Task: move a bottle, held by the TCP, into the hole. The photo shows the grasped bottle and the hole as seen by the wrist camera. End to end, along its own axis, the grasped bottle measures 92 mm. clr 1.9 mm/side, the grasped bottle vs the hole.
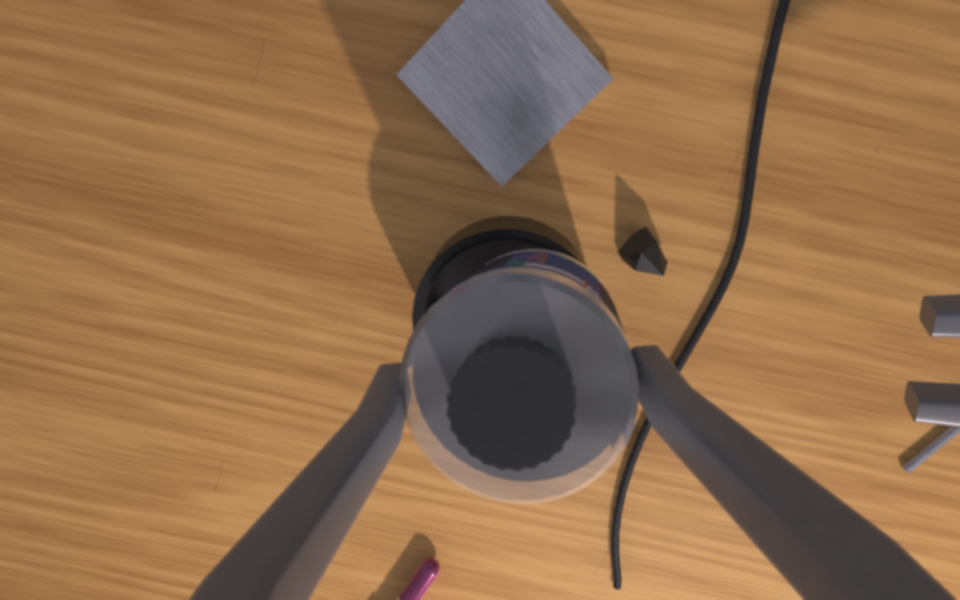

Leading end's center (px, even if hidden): (534, 331)
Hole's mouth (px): (506, 323)
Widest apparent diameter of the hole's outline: 166 px
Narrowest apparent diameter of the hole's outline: 156 px
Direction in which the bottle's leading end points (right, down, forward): [0.16, -0.17, 0.97]
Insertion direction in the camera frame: [0.06, -0.29, 0.96]
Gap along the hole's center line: 12 mm
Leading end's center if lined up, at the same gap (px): (505, 332)
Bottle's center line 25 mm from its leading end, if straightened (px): (536, 354)
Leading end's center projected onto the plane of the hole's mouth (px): (533, 321)

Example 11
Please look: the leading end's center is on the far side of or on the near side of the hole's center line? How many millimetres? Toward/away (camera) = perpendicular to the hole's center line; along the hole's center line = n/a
1 mm to the near side

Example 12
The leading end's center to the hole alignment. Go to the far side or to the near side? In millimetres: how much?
1 mm to the far side

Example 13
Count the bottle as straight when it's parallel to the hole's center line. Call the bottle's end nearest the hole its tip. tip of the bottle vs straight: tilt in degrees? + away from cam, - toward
+7°

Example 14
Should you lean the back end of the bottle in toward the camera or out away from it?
away
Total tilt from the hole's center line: 9 degrees
